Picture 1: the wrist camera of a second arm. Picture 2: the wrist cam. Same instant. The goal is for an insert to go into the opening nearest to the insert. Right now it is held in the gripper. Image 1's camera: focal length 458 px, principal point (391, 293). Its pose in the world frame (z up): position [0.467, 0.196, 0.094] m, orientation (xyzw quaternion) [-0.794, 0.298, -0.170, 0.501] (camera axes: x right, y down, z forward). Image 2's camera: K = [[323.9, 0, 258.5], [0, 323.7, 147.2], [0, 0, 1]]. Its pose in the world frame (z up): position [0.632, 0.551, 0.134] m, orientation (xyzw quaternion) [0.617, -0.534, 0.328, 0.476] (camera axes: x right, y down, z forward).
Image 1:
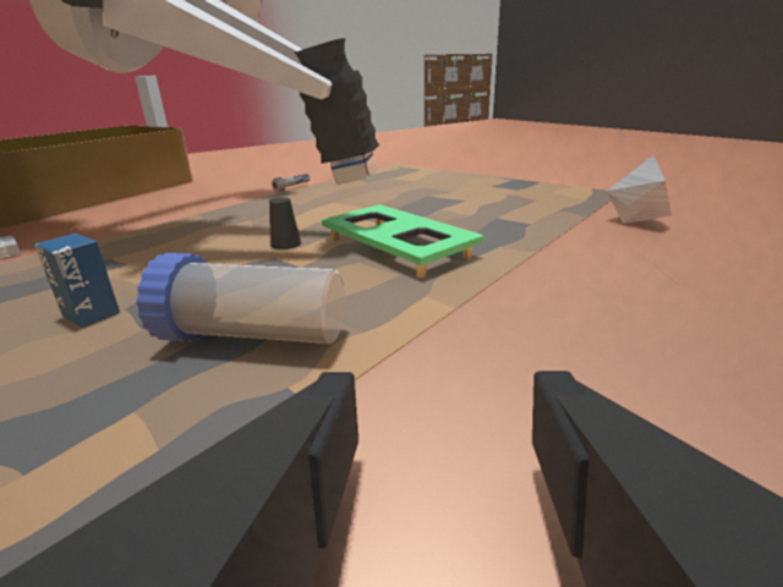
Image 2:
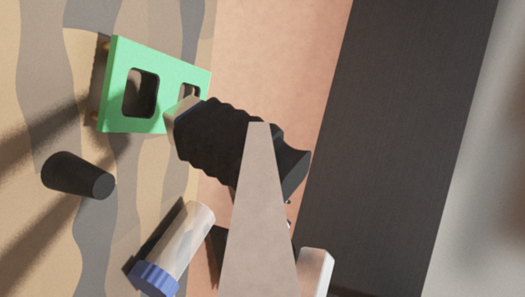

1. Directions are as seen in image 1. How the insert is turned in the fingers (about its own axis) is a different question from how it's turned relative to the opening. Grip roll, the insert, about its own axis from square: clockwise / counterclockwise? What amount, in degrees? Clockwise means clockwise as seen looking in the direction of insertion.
0°

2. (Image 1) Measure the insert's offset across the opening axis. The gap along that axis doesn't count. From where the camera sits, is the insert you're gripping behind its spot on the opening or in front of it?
In front

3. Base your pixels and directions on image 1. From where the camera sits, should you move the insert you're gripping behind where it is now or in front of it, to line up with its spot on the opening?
Behind

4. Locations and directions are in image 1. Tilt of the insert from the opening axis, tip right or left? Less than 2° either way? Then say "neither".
Right

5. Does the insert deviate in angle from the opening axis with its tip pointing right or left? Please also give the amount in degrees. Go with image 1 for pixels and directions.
Right, 12°
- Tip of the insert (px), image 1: (357, 177)
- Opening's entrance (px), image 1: (370, 219)
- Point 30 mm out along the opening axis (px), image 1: (367, 168)
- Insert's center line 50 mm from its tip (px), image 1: (330, 83)
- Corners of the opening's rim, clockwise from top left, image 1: (343, 219), (373, 211), (398, 218), (366, 227)
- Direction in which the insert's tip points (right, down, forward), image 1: [0.24, 0.87, 0.44]
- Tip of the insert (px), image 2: (180, 119)
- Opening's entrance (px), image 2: (142, 94)
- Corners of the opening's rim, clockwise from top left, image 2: (129, 67), (160, 76), (152, 117), (121, 114)
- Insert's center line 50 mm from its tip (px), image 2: (260, 160)
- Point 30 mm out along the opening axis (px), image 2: (189, 105)
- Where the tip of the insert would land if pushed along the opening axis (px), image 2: (139, 108)
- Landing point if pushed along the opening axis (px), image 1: (359, 221)
